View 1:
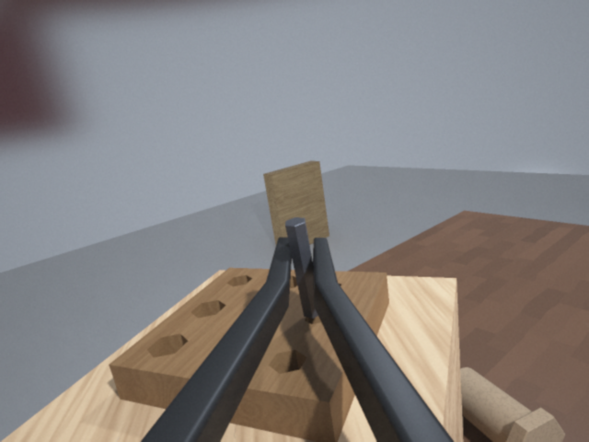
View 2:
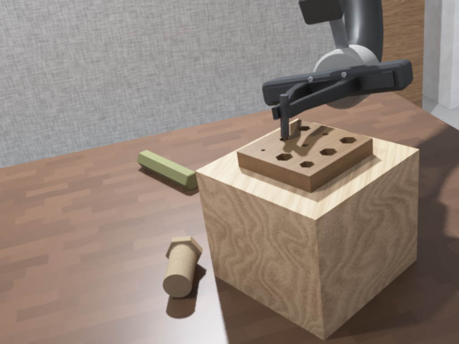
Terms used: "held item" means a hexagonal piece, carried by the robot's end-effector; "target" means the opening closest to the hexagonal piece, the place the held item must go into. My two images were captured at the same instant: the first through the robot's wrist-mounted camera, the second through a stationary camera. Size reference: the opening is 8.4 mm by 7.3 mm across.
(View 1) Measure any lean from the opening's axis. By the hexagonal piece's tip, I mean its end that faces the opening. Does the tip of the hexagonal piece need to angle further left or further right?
Further left

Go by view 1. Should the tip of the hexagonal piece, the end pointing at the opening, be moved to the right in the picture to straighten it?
No

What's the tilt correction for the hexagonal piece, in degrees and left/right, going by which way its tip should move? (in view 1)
2° left

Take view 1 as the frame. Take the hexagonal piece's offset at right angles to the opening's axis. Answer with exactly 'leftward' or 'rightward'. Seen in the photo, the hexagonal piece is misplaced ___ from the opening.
leftward

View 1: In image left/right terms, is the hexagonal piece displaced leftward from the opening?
Yes

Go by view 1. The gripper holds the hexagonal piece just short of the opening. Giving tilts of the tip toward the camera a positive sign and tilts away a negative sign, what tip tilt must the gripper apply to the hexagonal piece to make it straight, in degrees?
+6°

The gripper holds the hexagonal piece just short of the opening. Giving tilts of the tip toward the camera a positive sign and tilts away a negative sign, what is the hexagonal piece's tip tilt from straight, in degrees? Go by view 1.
-6°

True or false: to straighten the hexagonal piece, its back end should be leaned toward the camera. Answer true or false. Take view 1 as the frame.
false

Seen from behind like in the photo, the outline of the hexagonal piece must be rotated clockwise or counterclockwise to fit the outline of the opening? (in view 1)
clockwise

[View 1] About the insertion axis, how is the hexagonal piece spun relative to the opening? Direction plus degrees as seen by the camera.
CCW 21°
